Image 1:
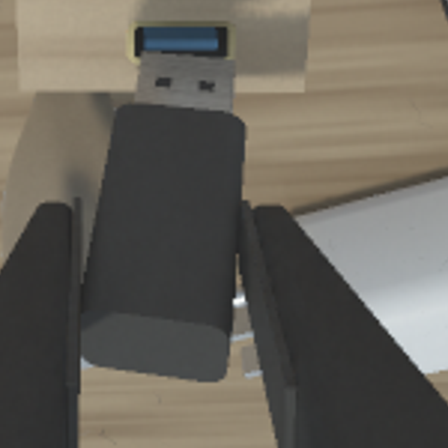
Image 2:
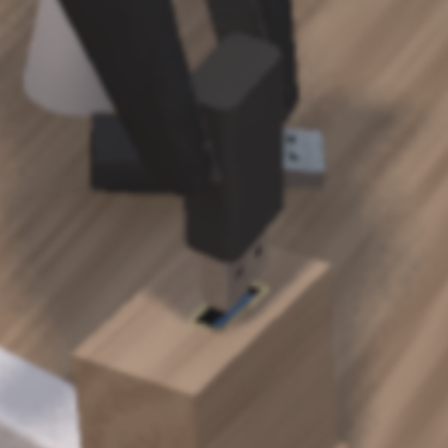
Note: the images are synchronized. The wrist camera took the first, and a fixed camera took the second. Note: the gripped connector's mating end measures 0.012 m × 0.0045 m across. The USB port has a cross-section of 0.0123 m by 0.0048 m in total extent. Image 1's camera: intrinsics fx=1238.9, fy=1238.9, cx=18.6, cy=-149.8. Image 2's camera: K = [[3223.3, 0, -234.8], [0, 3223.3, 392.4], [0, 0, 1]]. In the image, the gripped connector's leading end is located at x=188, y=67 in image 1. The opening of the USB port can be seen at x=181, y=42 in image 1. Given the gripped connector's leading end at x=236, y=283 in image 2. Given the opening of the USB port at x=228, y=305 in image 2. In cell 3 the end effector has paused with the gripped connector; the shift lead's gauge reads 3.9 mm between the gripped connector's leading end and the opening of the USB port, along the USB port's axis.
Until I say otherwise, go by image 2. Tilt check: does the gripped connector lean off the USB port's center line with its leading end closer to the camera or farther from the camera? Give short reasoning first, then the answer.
Leading end at x=236, y=283
30 mm back along its center line: x=232, y=136
If it were straight, that would be at x=227, y=111
The difference has a component of 21.1 px closer to the camera
At about 3.67 px/mm, that's 21.1 / 3.67 = 5.7 mm
Its back end leans asin(5.7 / 30) = 11° that way, so its leading end points farther from the camera
So: farther

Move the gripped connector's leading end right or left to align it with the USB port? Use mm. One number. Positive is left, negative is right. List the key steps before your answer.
Leading end at x=236, y=283, USB port at x=228, y=305
Gap along the axis ≈ 3.9 mm
Pushed straight in, it lands at x=237, y=305
Its miss has a component of 9.5 px right
Scale that way ≈ 6.74 px/mm
Offset = 9.5 / 6.74 = 1.4 mm
So: 1.4
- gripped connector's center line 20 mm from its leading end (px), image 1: x=173, y=182
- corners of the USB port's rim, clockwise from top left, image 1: x=134, y=27, x=229, y=27, x=227, y=58, x=134, y=57
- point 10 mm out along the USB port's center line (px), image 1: x=186, y=87
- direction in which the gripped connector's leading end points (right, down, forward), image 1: [0.20, -0.52, 0.83]
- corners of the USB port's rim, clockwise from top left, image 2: x=192, y=321, x=236, y=280, x=263, y=289, x=219, y=330
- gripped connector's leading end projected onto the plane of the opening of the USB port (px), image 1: x=186, y=50

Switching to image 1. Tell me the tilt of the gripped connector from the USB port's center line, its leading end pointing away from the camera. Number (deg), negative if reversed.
-6

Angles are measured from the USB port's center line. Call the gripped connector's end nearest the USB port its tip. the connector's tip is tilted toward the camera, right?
yes
